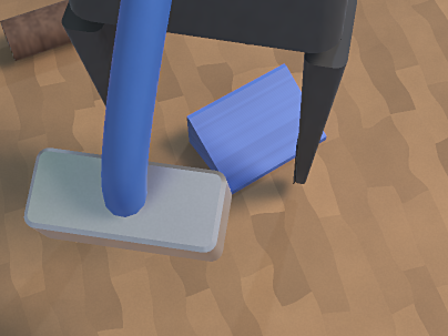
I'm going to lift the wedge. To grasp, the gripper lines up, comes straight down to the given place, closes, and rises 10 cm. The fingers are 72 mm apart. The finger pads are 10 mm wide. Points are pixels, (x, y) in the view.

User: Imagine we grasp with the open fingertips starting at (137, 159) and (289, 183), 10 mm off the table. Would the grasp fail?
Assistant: Yes
